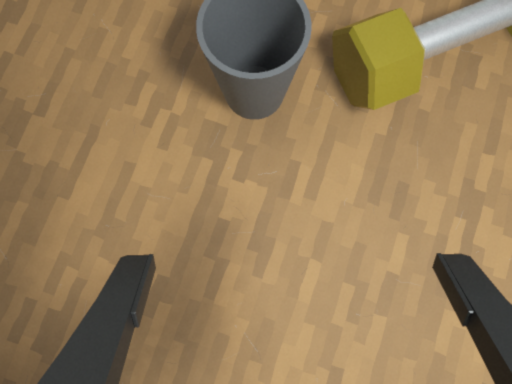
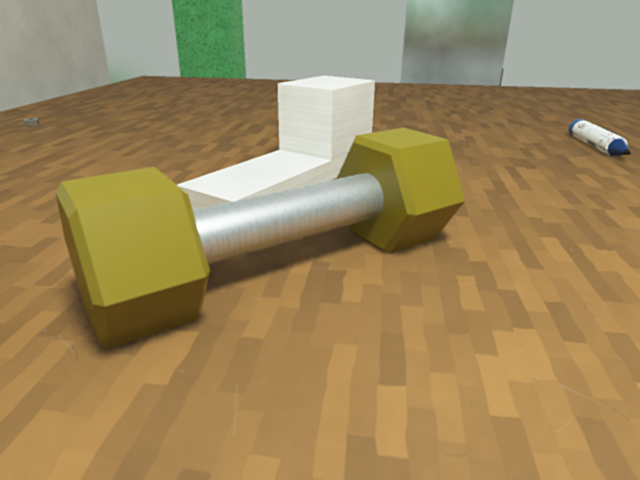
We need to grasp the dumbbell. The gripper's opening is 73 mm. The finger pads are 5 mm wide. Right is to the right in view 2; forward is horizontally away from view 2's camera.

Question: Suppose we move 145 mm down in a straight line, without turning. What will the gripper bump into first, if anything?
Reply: Nothing
